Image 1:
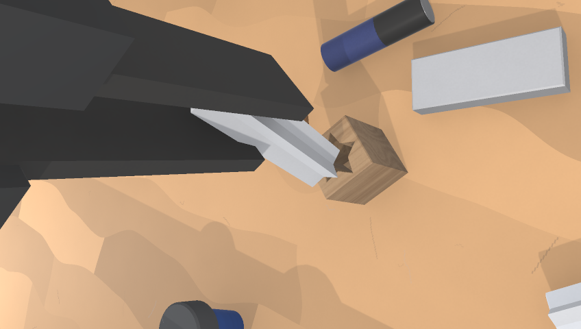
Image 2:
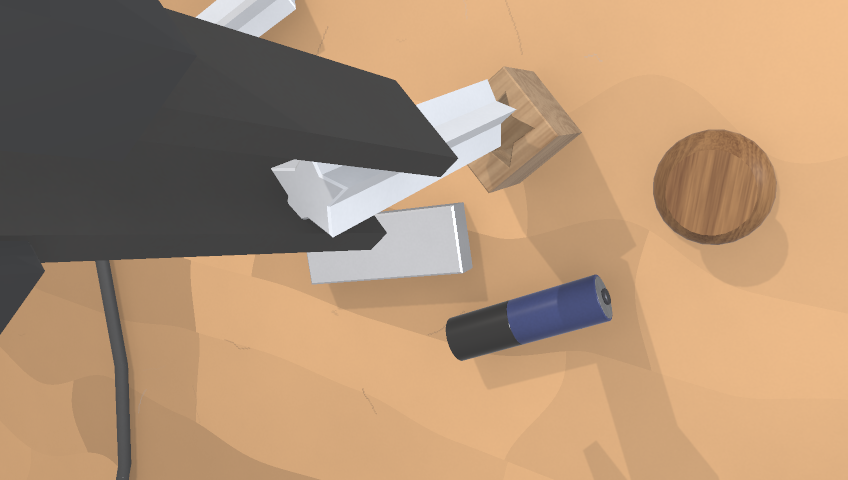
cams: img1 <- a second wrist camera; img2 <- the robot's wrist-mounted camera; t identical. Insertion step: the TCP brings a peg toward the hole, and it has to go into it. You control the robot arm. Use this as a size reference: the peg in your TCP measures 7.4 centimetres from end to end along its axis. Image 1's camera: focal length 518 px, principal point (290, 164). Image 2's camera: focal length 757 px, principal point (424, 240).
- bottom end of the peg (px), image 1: (321, 165)
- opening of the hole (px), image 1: (335, 157)
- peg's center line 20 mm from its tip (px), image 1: (297, 147)
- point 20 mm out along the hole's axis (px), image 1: (305, 149)
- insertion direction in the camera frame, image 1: [0.61, 0.13, 0.78]
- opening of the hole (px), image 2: (495, 131)
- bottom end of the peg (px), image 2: (485, 114)
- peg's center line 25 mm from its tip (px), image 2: (438, 135)
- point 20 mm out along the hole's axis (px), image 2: (470, 133)
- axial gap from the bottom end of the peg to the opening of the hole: 8.6 mm
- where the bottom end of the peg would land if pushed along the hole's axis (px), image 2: (495, 114)
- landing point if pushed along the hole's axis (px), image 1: (333, 168)

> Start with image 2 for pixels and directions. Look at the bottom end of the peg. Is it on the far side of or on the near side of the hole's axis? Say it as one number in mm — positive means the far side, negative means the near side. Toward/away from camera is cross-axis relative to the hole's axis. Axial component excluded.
-0.1

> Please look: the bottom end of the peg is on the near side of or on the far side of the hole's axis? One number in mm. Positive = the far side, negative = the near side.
-0.1

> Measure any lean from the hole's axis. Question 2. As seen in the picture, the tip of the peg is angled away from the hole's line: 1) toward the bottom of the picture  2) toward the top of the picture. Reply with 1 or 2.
2

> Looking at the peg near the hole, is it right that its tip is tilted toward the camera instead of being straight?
Yes

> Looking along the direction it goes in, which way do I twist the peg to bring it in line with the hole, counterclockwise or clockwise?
Twist it 5.1° clockwise.

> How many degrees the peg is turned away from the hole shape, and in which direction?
5.1° counterclockwise
